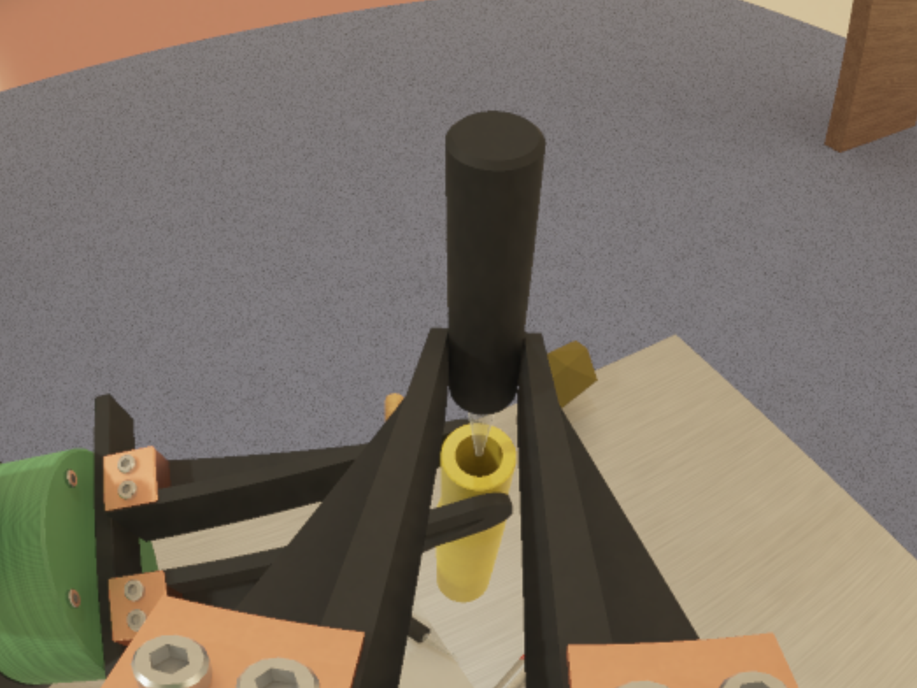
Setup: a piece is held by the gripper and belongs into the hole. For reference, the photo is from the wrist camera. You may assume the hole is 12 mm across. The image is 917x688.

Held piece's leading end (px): [479, 453]
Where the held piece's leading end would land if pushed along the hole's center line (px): [478, 453]
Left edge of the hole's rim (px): [455, 452]
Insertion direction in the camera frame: [-0.01, 0.71, 0.70]
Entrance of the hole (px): [479, 455]
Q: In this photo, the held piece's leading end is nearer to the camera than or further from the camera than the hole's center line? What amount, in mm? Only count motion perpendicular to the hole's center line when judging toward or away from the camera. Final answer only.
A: 0 mm
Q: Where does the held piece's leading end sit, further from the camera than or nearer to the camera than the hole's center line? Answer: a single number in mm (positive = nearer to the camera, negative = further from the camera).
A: 0
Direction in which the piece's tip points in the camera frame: [0.01, 0.74, 0.68]
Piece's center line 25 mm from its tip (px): [482, 401]
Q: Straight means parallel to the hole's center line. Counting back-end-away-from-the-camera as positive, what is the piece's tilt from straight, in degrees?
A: 2 degrees
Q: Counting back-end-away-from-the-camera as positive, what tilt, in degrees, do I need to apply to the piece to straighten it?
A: -2 degrees
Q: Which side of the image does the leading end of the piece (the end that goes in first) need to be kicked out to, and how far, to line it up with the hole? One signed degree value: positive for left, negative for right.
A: 2°
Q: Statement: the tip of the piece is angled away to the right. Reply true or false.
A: true
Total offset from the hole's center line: 0 mm
